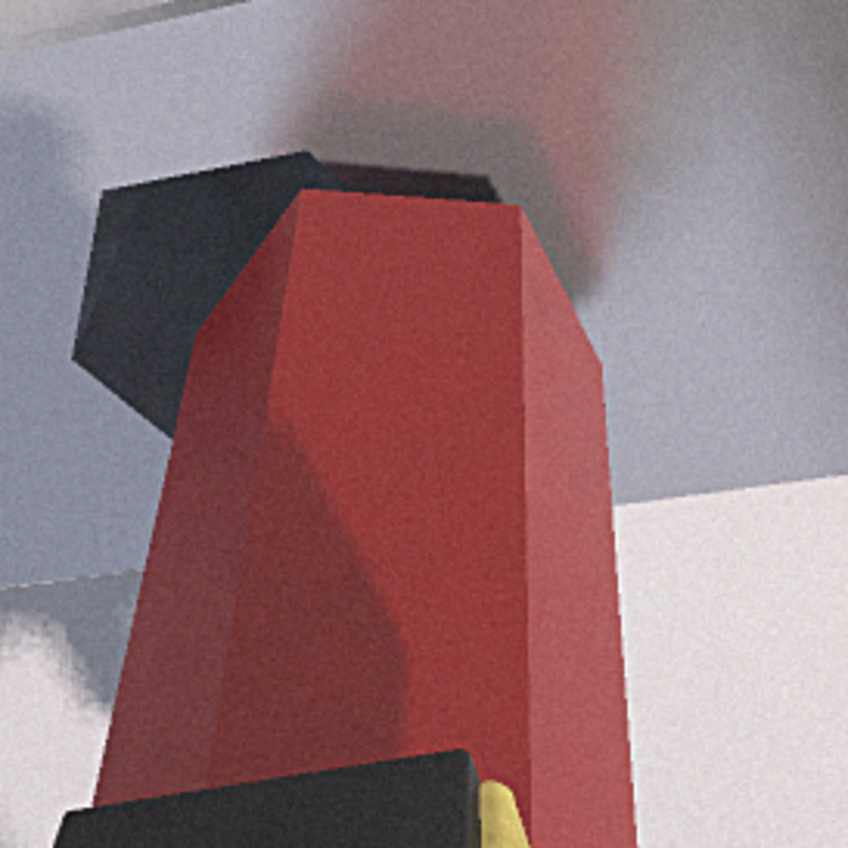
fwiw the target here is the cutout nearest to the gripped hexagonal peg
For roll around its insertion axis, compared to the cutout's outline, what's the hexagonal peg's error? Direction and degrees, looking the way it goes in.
Clockwise 18°

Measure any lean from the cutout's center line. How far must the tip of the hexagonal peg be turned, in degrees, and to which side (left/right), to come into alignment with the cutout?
3 degrees, right

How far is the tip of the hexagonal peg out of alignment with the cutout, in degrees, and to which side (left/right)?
3 degrees, left

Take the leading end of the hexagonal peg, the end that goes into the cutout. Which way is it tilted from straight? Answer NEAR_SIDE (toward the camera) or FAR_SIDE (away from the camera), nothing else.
NEAR_SIDE

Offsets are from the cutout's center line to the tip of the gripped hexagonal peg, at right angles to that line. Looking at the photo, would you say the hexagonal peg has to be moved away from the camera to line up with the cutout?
Yes

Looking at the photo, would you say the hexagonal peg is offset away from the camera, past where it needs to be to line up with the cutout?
No

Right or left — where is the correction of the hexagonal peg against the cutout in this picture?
Left

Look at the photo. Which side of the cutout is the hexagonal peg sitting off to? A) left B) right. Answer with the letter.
B

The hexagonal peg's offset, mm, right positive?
14 mm
